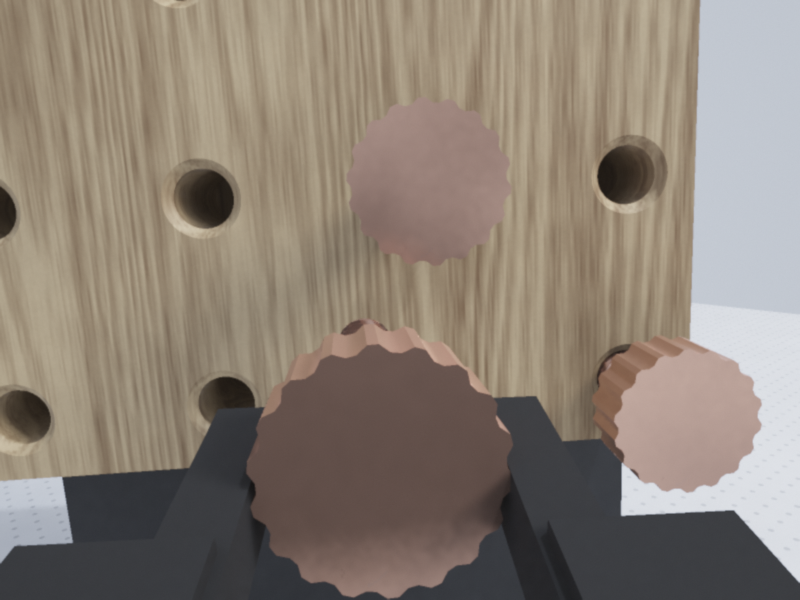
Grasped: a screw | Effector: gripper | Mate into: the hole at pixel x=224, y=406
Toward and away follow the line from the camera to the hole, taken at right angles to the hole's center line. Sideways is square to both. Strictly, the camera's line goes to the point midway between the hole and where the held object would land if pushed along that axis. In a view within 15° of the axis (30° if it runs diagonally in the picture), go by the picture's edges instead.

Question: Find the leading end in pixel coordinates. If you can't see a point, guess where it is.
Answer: [364, 344]
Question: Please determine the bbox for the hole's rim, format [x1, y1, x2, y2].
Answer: [195, 379, 253, 433]
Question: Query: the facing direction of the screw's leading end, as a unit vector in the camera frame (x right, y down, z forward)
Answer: [-0.09, -0.14, 0.99]
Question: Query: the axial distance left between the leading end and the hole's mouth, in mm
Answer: 7.9
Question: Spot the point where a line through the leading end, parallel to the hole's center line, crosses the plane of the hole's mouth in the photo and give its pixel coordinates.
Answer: [365, 335]
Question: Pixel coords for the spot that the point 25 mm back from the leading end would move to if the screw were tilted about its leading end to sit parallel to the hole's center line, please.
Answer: [362, 379]
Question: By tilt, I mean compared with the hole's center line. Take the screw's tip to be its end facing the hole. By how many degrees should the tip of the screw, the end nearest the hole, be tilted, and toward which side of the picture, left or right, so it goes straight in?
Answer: 1.8° to the right
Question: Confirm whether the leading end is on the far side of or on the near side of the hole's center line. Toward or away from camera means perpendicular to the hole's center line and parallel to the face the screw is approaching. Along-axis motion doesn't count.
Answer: Near side
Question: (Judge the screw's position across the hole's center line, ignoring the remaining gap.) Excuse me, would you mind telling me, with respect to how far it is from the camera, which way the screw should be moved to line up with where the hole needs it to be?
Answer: Farther from the camera
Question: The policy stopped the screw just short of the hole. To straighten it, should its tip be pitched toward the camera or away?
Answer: Its tip should be pitched toward the camera.
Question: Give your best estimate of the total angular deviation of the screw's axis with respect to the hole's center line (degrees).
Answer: 3.2
